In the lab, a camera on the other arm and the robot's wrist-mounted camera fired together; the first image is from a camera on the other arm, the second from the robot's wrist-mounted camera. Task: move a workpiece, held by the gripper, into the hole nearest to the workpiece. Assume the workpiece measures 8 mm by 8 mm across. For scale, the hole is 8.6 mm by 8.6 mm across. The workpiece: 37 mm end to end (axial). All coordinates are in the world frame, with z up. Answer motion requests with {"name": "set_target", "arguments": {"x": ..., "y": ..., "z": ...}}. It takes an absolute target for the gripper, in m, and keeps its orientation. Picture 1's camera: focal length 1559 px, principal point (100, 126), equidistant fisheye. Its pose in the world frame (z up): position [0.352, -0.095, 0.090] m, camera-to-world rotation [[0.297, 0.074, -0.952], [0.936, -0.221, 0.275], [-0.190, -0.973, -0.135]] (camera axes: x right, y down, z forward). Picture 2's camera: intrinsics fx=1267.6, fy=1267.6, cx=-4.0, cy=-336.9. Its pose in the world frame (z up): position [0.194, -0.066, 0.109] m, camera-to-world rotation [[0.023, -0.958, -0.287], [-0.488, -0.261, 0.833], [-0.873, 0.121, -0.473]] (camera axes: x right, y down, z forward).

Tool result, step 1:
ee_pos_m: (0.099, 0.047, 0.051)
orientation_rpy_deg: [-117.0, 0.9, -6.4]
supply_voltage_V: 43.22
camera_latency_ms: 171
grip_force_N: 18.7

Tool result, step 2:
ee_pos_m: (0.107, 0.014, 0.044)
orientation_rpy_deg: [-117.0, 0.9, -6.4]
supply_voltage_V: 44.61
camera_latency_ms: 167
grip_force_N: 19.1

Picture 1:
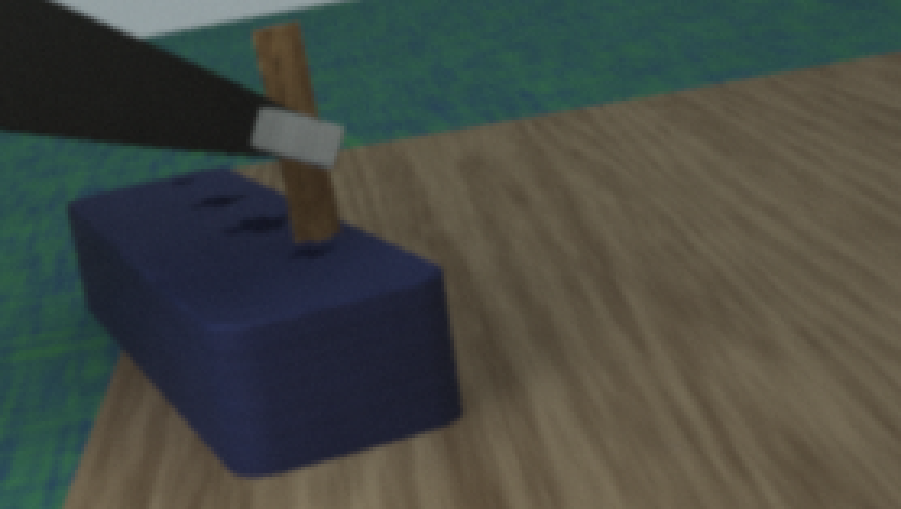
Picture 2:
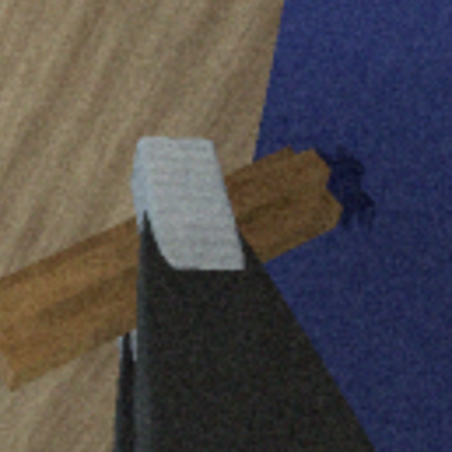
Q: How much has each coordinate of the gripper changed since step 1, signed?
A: (0.008, -0.033, -0.007)
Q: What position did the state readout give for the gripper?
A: (0.107, 0.014, 0.044)
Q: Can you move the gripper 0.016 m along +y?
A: {"name": "set_target", "arguments": {"x": 0.107, "y": 0.030, "z": 0.044}}
